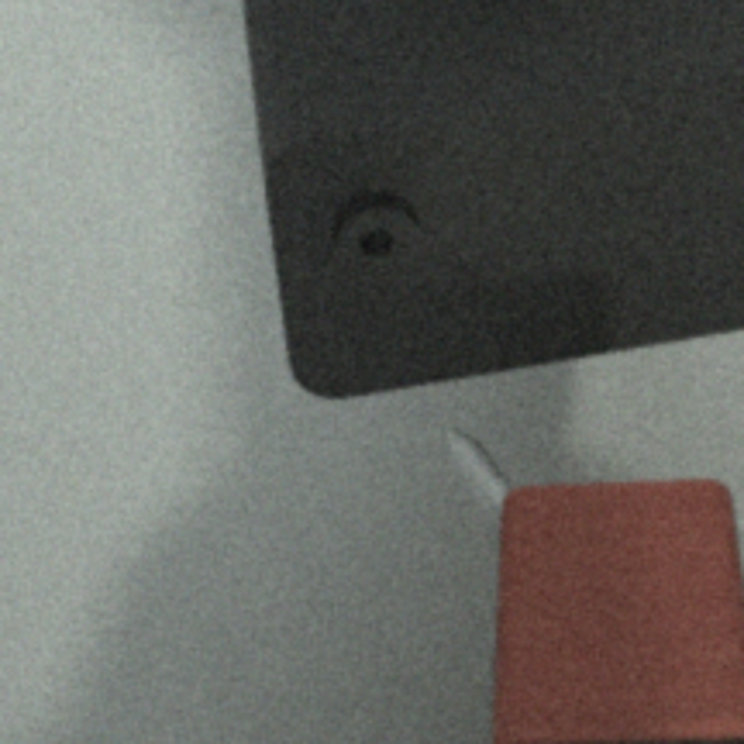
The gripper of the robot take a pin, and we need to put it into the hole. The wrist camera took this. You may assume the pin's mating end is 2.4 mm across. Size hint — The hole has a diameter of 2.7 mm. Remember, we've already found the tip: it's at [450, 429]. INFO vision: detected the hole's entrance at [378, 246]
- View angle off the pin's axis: 35.9°
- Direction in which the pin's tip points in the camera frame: [-0.39, -0.25, 0.88]
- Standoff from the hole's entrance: 31.3 mm
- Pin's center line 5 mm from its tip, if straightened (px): [461, 472]
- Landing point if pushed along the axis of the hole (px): [396, 216]
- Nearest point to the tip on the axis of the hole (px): [428, 465]

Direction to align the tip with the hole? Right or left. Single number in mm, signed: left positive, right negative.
2.1

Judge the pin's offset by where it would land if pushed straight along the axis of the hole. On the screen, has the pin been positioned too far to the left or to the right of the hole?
It has been positioned too far to the right.

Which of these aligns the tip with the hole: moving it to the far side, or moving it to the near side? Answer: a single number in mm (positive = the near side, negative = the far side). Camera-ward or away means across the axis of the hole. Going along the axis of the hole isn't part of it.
-2.5

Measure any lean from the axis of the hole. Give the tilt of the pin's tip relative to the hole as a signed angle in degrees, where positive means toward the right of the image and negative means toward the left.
-12.4°

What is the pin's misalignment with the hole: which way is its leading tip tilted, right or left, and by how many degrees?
Left, 12.4 degrees
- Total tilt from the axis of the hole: 12.7°
